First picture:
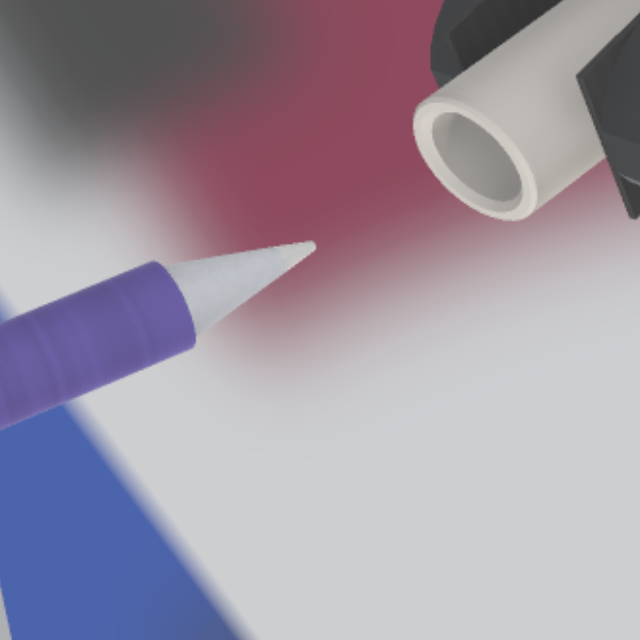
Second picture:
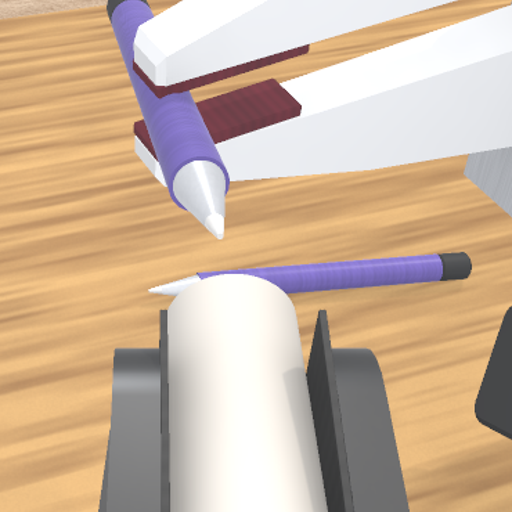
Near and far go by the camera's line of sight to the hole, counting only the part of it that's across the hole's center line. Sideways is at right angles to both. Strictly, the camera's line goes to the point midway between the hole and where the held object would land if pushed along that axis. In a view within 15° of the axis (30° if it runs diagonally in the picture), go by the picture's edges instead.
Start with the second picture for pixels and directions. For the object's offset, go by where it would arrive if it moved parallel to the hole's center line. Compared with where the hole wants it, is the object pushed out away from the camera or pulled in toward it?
Pushed out
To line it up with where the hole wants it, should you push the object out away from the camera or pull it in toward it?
Pull in
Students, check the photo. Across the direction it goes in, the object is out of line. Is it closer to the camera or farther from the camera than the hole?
Farther
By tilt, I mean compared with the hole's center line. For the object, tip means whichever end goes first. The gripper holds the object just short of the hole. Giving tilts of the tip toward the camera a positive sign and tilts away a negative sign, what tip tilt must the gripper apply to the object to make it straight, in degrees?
-9°
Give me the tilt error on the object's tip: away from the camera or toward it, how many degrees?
Toward the camera, 9°
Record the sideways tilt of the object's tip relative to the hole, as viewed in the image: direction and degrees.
Right, 9°
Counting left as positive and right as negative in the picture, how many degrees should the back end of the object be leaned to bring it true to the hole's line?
-9°
